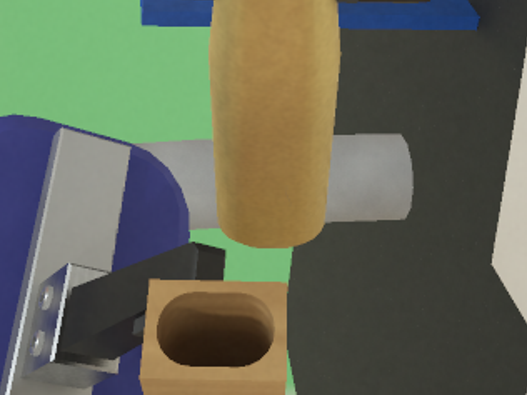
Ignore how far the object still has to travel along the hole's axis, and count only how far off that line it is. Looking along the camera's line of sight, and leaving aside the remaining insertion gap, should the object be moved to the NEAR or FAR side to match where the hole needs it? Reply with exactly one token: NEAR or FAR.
NEAR

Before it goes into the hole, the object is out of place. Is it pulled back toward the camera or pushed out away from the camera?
Pushed out

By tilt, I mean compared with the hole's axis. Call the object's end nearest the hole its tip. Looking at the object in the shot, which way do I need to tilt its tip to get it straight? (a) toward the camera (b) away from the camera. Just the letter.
b

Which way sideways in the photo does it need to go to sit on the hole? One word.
left

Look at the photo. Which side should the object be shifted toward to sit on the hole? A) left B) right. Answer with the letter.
A

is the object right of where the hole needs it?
yes
